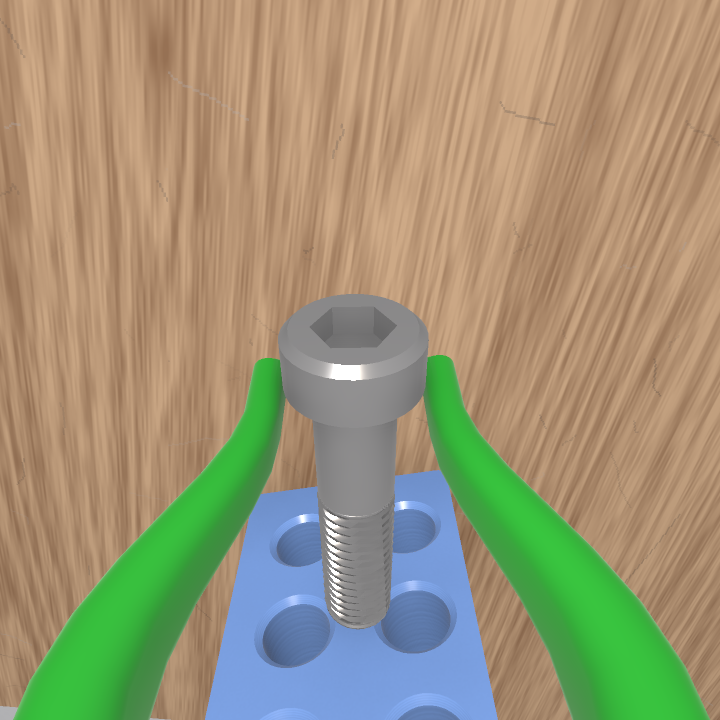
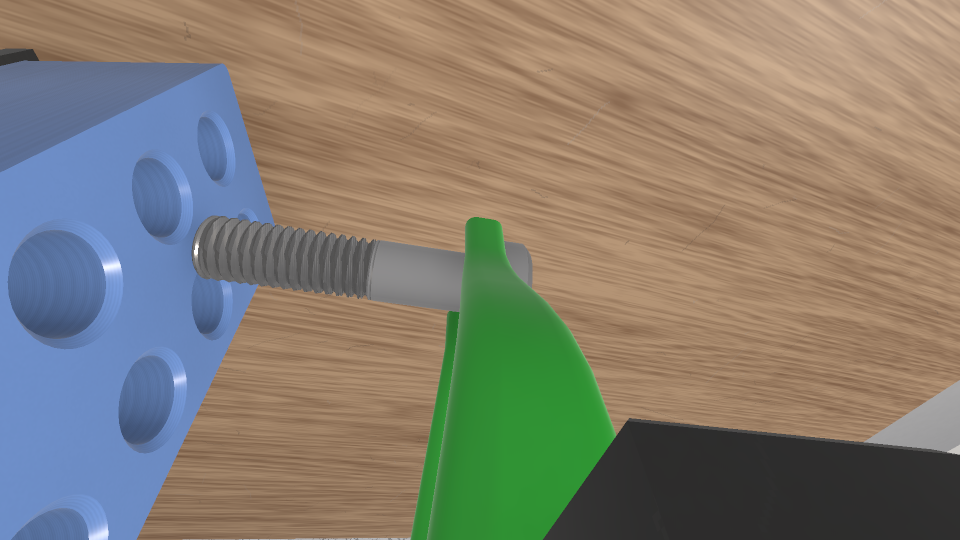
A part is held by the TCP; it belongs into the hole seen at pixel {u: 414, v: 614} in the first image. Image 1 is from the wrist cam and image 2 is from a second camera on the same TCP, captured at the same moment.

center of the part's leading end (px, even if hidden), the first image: [358, 599]
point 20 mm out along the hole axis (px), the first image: [405, 566]
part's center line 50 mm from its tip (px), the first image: [356, 485]
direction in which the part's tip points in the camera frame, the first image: [0.01, 0.81, 0.58]
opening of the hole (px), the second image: [214, 300]
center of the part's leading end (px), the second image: [209, 246]
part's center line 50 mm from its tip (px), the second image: [377, 270]
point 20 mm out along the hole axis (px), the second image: [281, 296]
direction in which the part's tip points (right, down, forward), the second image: [-0.98, -0.15, -0.13]
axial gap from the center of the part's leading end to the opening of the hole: 0.19 cm
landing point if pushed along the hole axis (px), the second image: [202, 246]
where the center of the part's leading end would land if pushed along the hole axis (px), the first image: [359, 604]
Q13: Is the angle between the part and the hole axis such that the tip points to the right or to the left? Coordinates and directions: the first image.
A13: left
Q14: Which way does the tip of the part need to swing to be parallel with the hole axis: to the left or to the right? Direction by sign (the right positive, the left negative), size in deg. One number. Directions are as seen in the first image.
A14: 8
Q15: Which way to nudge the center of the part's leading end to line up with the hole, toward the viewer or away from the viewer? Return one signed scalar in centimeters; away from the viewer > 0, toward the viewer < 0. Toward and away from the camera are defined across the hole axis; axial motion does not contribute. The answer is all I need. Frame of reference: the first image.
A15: -0.81
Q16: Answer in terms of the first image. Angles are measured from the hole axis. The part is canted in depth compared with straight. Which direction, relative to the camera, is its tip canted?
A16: Away from the camera
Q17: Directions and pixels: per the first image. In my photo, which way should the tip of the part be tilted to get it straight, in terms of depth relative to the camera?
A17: Toward the camera
